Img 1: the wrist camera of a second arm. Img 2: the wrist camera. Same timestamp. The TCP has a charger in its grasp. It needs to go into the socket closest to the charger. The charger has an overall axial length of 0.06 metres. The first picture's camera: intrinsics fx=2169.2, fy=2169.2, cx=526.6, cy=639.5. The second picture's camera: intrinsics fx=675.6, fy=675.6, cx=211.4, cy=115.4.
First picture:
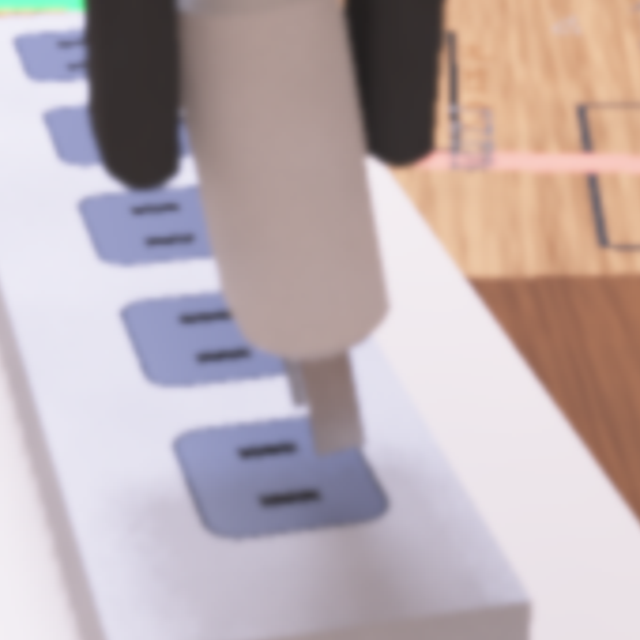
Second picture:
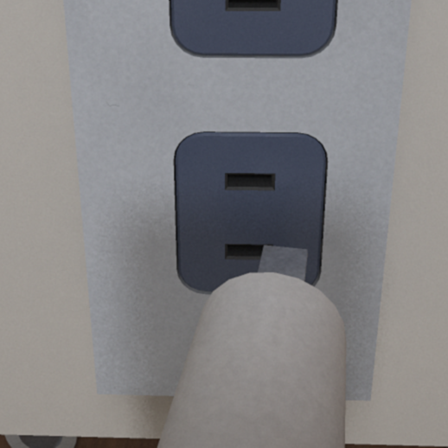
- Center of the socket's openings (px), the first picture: [278, 473]
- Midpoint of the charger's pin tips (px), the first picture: [328, 425]
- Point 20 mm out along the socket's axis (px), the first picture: [274, 330]
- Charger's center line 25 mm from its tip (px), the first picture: [293, 241]
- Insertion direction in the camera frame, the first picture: [-0.04, 0.83, 0.56]
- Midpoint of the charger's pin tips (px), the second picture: [284, 286]
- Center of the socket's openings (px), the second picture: [249, 217]
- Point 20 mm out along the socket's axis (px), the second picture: [251, 294]
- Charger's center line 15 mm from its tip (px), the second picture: [273, 356]
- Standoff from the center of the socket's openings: 9.5 mm
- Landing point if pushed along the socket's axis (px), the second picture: [280, 251]
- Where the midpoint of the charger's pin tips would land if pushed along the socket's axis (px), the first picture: [329, 492]
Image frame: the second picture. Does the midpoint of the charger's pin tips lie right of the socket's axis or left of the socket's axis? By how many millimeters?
4.6 mm right
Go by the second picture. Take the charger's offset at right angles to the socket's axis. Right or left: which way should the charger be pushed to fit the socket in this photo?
It should be pushed to the left.
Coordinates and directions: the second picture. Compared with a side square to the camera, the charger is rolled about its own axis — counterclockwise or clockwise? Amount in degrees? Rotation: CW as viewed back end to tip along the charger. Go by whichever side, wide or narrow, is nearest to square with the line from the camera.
6° counterclockwise
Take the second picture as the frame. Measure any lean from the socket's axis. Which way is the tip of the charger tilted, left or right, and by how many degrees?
Right, 9 degrees
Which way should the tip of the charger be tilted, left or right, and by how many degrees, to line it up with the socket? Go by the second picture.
Left, 9 degrees
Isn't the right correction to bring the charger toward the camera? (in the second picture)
Yes
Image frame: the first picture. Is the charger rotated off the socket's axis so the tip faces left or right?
Right
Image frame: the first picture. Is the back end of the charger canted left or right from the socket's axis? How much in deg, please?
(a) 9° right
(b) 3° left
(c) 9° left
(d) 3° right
c
